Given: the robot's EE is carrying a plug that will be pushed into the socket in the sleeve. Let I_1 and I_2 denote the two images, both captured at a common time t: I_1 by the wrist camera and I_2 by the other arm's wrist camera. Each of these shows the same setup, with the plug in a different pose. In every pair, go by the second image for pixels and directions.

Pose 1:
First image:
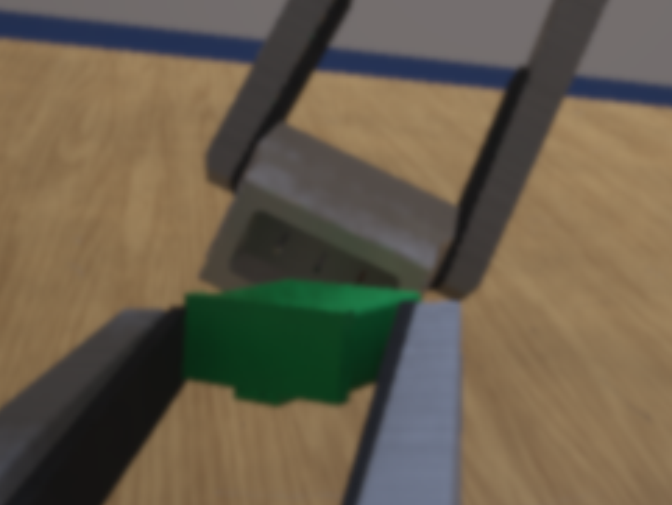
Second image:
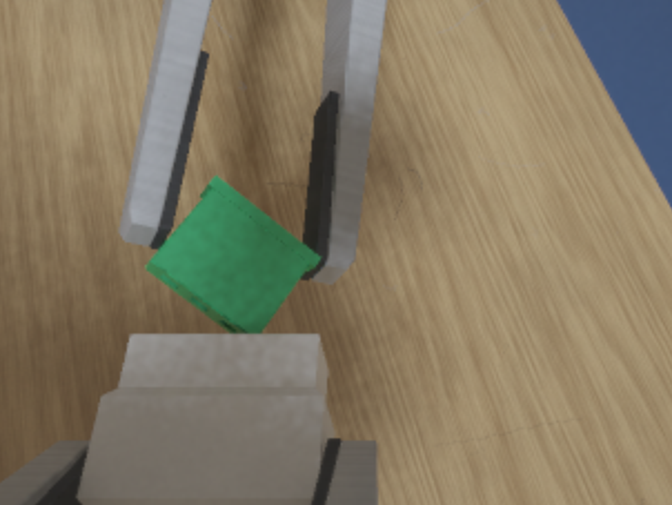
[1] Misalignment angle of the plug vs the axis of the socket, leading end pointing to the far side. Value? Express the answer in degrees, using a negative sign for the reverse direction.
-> 10
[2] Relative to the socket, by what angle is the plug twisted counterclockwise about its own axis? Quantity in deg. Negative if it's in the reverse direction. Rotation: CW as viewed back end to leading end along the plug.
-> 29
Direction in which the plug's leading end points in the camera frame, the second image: [-0.50, 0.70, -0.51]

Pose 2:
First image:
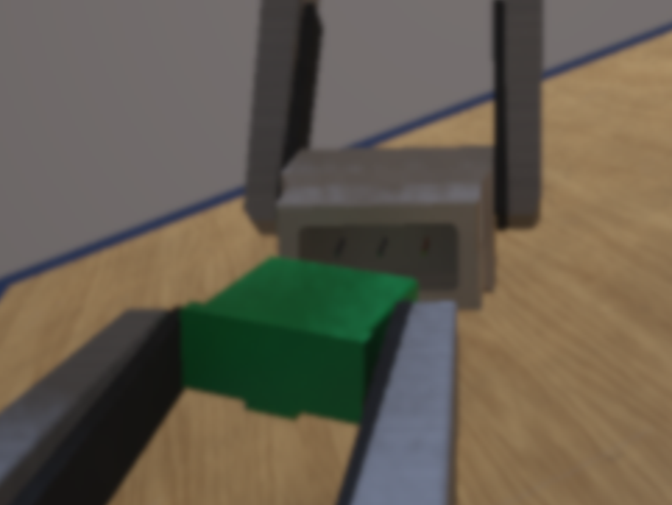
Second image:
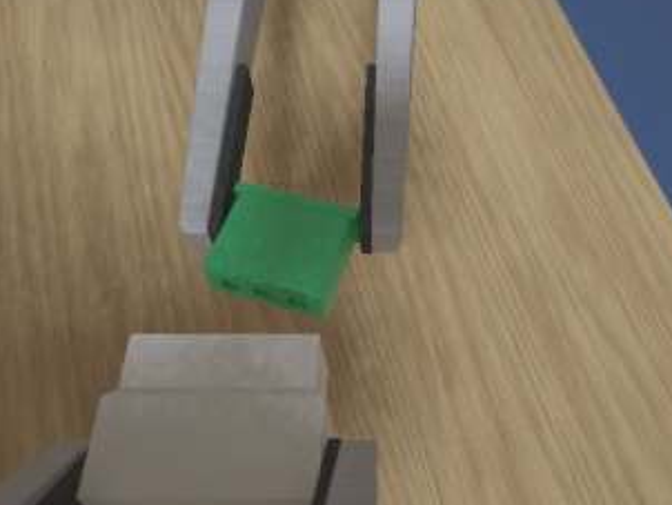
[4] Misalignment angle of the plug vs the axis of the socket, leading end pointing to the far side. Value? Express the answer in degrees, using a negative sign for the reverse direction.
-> 4
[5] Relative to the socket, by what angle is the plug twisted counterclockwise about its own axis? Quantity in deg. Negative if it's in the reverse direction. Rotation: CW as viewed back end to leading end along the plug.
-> -3
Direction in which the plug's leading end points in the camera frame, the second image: [-0.28, 0.76, -0.58]

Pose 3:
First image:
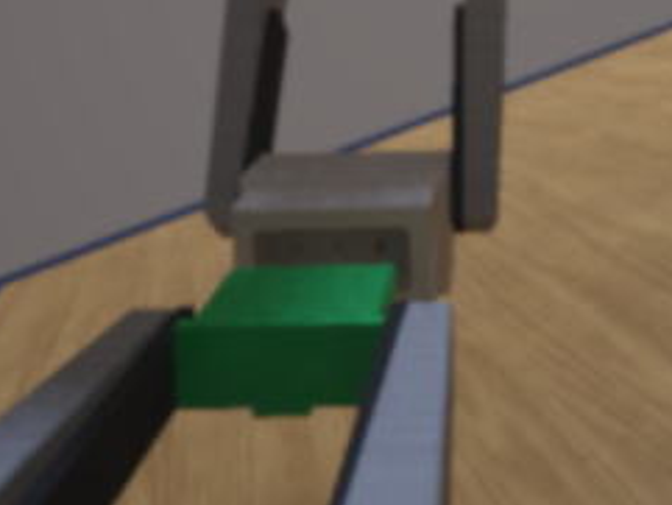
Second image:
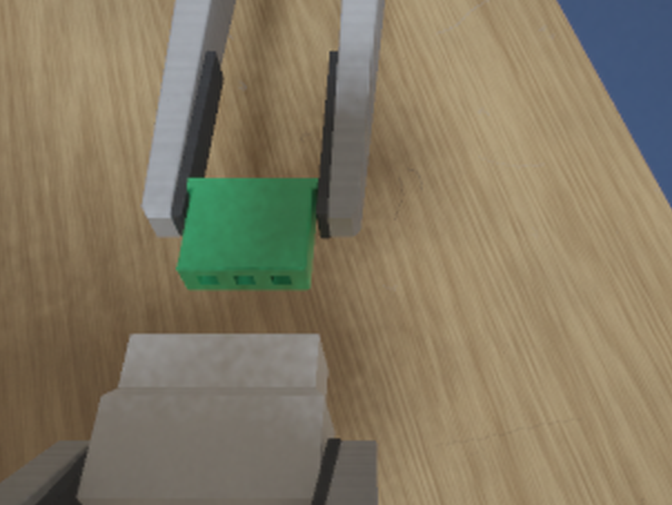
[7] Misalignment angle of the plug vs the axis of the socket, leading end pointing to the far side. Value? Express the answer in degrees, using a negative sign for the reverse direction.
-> 0
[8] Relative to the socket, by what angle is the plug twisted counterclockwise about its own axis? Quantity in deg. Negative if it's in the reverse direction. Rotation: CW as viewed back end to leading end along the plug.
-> 0
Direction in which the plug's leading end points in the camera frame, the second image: [0.00, 0.80, -0.61]

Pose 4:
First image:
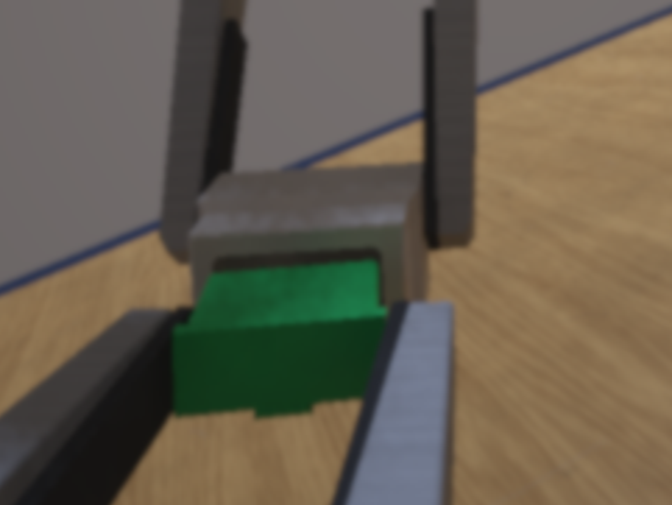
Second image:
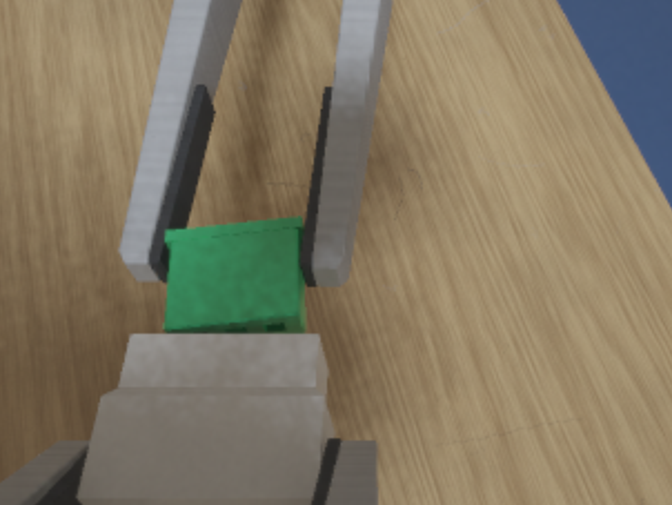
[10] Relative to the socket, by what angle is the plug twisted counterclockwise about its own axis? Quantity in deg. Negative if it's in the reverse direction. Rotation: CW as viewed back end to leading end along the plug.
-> -1
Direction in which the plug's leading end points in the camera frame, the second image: [0.11, 0.79, -0.60]

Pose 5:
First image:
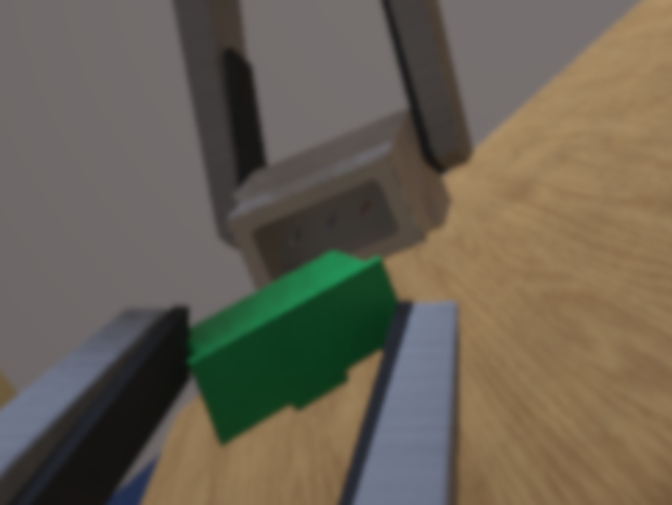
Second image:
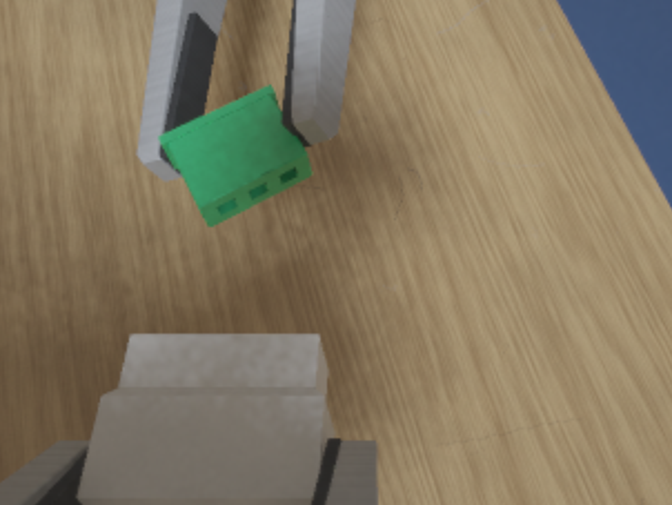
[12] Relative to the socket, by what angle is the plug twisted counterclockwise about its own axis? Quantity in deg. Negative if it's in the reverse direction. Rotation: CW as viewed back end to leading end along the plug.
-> -2
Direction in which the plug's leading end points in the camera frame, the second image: [0.52, 0.70, -0.49]
